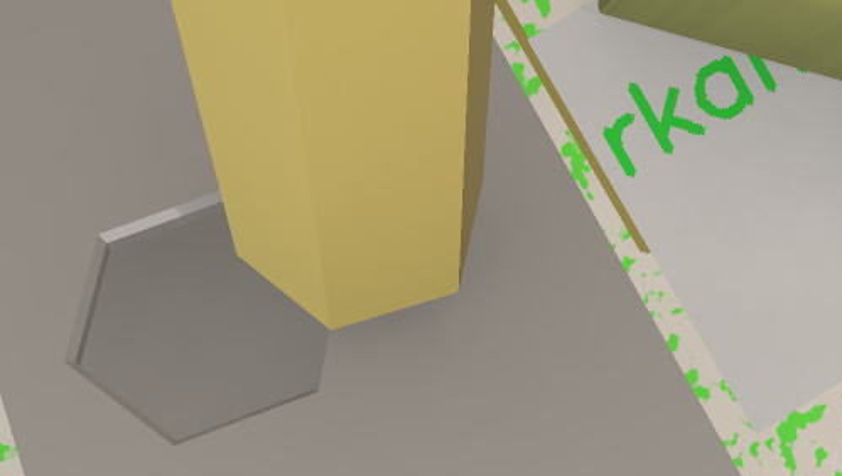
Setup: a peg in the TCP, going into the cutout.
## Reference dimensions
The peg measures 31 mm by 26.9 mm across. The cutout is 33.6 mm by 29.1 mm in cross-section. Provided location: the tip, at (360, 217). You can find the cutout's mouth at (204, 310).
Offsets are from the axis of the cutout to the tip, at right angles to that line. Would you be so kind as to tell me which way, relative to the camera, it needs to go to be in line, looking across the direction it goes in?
Toward the camera
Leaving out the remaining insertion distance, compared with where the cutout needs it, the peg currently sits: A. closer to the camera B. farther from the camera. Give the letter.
B
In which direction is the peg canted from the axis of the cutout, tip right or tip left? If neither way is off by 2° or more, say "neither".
neither
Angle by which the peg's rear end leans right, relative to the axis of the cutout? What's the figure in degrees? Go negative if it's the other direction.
0.0
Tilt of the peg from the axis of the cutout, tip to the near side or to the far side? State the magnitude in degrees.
0.0°
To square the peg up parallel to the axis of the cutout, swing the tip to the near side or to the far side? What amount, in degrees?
0.0°
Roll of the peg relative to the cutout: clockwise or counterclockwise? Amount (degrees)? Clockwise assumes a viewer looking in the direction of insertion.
clockwise, 4.1°
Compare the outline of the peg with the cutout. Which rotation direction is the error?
Clockwise
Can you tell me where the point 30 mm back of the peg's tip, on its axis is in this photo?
(345, 53)
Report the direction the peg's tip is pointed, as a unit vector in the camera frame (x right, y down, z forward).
[0.08, 0.41, 0.91]
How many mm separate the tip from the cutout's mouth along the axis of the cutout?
4.0 mm
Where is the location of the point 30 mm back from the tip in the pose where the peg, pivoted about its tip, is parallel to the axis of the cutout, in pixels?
(345, 53)
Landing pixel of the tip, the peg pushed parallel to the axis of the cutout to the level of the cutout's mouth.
(361, 235)
